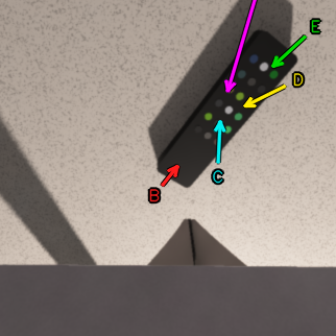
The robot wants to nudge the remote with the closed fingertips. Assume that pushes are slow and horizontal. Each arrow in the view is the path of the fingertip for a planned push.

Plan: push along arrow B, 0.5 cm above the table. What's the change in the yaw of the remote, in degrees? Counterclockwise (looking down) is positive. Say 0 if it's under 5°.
0
